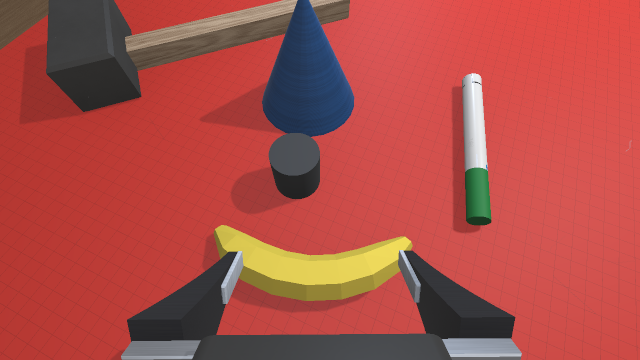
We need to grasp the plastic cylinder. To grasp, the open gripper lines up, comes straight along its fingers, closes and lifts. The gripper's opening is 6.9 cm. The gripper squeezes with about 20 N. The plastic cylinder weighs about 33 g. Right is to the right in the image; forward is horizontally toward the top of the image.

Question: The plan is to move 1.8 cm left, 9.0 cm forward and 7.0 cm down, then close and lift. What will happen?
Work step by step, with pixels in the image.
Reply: Open fingertips: (252, 166) and (342, 166)
Their height above the table: 1.1 cm
Way in: clear.
The fingers overlap it by 3.4 cm from their tips.
Width at the pads: 3.5 cm
Once gripped, the pads press on it head-on.
Weight: about 33 g
Center of mass: (296, 167)
The pads can hold that.
Answer: It's held firmly, and lifts cleanly.

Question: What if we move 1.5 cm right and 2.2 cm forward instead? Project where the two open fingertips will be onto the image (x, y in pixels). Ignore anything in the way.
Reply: (280, 212) and (424, 211)

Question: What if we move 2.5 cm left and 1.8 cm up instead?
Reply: (168, 245) and (343, 244)
